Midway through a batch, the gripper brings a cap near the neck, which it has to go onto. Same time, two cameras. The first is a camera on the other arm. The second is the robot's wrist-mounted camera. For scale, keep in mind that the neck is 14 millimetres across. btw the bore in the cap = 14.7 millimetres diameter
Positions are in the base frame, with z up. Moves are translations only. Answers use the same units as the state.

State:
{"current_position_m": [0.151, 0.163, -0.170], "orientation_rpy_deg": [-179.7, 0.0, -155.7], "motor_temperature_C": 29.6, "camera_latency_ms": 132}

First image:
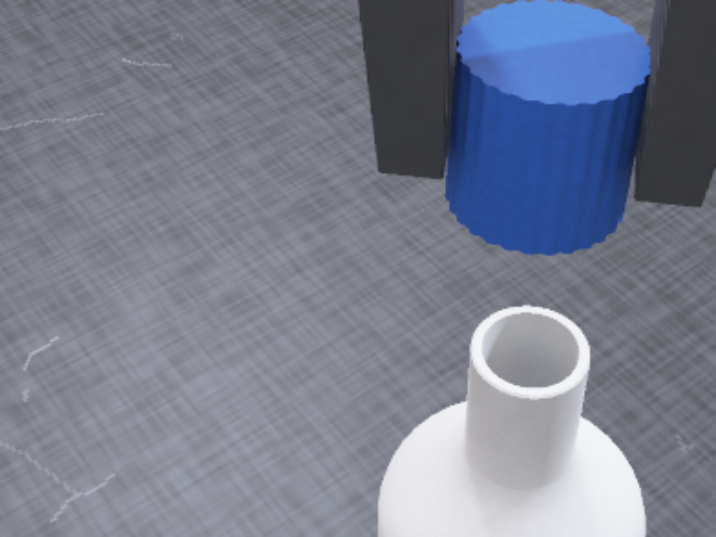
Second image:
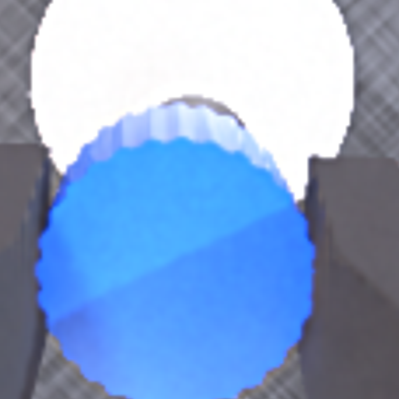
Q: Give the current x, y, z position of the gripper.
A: [0.151, 0.163, -0.170]
